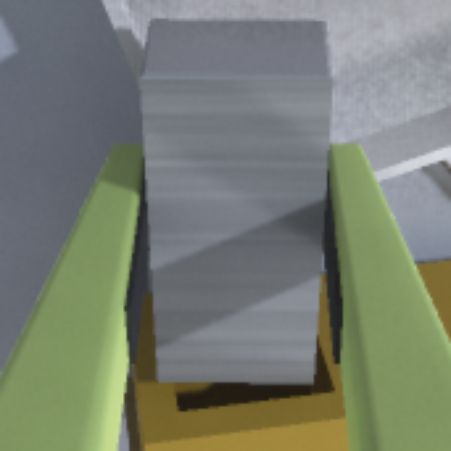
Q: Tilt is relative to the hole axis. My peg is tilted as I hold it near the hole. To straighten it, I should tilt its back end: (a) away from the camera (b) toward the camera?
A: a

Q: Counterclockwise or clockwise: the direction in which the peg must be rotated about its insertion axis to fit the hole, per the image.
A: counterclockwise

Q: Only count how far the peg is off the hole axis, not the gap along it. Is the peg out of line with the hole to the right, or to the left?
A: left

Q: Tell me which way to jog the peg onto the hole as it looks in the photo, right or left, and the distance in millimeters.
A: Right, 2 millimeters

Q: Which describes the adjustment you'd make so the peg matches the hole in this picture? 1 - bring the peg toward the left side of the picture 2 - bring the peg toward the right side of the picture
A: 2

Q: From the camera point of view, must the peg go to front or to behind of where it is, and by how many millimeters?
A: To front, 2 mm

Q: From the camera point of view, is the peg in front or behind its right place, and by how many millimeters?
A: Behind, 2 mm
